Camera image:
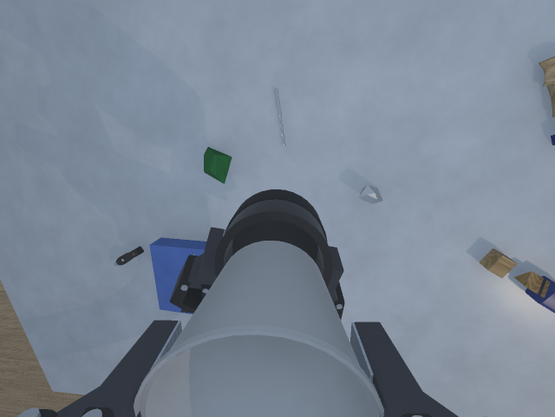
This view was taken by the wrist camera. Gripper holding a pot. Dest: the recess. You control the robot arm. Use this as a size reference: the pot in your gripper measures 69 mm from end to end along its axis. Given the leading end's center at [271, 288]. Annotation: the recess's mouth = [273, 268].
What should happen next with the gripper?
It's lined up and straight, so slide it straight in.
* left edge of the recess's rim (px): [223, 263]
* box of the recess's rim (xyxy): [223, 220, 323, 311]
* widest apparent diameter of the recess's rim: 100 px
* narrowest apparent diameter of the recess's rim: 90 px
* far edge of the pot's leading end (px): [267, 331]
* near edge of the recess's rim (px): [277, 220]
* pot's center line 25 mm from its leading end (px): [268, 321]
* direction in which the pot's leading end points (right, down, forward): [0.03, -0.27, 0.96]
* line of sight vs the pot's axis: 33°
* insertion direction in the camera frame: [0.03, -0.27, 0.96]
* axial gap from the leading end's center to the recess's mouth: 21.9 mm
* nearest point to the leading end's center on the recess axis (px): [271, 288]
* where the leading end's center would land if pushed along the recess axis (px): [273, 268]
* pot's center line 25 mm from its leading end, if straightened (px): [268, 321]
